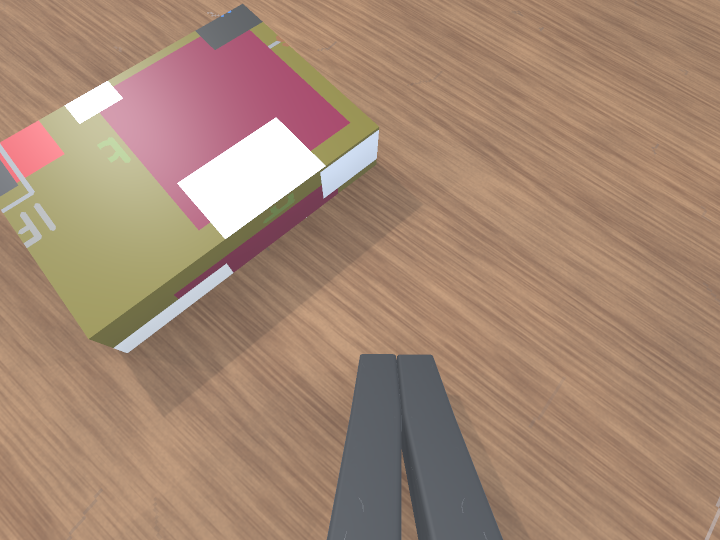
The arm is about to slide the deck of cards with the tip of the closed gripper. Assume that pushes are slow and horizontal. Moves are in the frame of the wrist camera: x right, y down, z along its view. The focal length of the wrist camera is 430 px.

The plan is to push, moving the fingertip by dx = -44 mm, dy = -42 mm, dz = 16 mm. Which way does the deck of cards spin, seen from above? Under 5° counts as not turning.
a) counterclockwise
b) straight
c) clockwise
b

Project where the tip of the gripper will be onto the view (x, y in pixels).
(236, 209)

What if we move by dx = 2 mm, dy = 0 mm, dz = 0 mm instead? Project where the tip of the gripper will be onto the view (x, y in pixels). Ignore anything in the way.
(401, 369)
